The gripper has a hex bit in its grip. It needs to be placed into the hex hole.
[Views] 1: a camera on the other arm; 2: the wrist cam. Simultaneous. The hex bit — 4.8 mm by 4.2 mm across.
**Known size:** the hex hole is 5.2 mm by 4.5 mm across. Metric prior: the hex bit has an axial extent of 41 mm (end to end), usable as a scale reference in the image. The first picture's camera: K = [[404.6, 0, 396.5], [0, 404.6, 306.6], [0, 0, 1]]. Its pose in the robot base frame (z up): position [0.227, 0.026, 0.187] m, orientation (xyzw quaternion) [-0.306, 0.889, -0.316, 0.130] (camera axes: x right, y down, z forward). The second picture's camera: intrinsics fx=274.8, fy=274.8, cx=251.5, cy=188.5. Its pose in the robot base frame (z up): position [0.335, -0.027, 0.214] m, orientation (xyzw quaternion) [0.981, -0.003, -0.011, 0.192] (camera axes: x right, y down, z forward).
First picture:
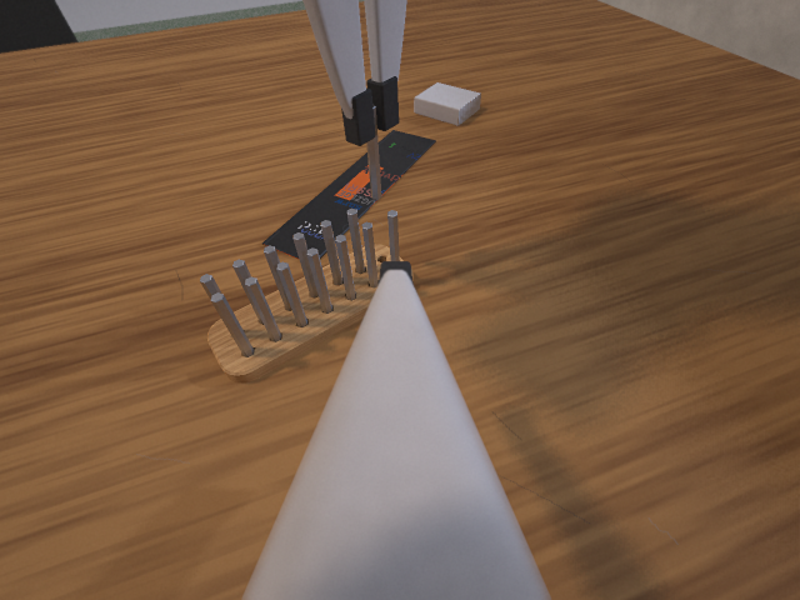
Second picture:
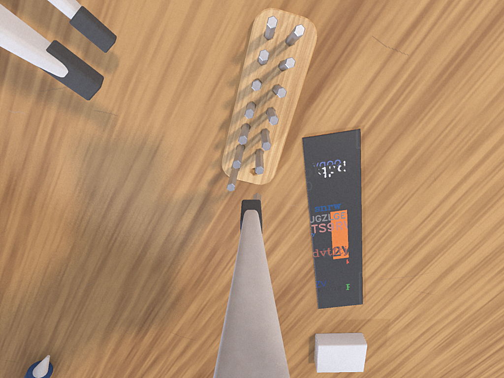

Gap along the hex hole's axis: 35 mm
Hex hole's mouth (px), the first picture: x=381, y=258
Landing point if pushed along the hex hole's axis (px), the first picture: x=381, y=253
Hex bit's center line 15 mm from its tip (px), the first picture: x=374, y=168
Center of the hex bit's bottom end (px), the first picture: x=376, y=197
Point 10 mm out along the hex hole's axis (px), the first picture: x=380, y=243
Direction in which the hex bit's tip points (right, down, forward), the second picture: [0.07, -0.35, 0.93]
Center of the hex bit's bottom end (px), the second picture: x=257, y=196
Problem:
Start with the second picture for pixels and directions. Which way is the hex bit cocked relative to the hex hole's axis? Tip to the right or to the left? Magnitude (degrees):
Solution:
Unclear from this view: probably between 14.0° left and 28.0° right. A closer look or another angle would help.
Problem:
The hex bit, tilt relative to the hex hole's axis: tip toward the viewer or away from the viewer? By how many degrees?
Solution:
Unclear from this view: probably between 24.0° toward and 18.0° away. I'd look again from closer, or from another side.
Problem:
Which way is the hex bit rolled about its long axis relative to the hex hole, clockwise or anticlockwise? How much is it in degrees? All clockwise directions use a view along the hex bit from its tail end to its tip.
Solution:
Can't tell exactly from this view: probably between 8.0° clockwise and 26.0° anticlockwise. I'd look again from closer, or from another side.
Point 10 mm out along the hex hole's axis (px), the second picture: x=253, y=176
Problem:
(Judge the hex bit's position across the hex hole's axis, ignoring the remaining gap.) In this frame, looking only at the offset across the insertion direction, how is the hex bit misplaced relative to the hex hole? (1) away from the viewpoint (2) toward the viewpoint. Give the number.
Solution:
1
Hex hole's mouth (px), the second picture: x=254, y=171
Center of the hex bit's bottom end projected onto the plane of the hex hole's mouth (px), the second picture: x=257, y=175
